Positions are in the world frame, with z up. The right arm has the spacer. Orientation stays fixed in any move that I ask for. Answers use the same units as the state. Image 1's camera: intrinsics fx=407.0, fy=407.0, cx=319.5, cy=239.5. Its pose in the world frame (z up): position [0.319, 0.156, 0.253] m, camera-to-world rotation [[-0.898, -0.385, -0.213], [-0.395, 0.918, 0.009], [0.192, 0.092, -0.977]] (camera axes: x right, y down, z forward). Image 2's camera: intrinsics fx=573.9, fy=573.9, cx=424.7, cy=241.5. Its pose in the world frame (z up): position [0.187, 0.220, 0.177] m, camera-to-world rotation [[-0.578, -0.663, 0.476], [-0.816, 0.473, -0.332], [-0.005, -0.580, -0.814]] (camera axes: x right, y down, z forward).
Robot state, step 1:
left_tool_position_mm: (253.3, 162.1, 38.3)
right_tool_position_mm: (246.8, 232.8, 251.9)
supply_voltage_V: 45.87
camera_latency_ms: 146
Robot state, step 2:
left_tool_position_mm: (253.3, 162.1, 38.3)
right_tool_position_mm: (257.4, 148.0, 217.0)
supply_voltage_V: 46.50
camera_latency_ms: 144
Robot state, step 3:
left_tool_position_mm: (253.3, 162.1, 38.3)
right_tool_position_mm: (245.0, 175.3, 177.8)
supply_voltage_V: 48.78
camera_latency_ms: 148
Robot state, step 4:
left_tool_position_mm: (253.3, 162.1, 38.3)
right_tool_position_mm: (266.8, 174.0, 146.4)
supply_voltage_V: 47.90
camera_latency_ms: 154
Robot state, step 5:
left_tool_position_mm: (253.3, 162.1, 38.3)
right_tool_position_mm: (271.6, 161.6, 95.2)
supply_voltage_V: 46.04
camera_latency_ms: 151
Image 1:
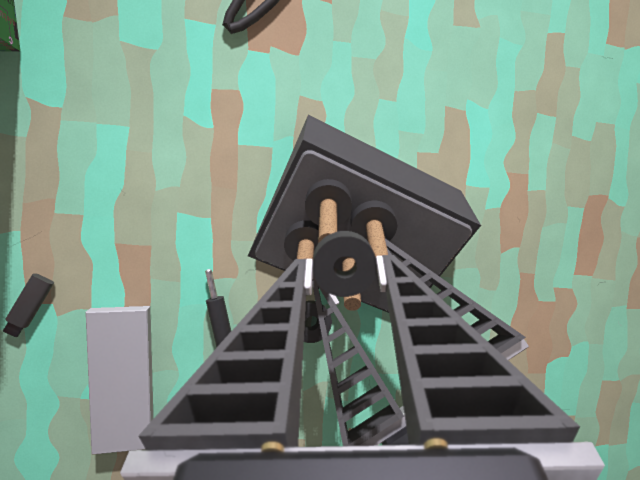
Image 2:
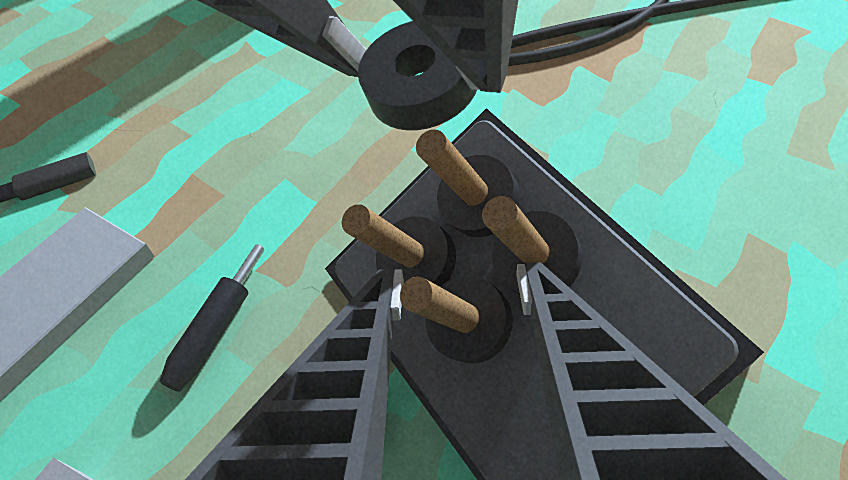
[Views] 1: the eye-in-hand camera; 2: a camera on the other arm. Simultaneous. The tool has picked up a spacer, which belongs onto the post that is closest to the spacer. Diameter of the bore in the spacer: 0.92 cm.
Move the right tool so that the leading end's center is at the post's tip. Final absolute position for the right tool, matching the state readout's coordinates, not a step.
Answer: (275.2, 156.9, 71.6)

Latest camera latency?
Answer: 151 ms

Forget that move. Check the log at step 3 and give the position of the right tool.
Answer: (245.0, 175.3, 177.8)
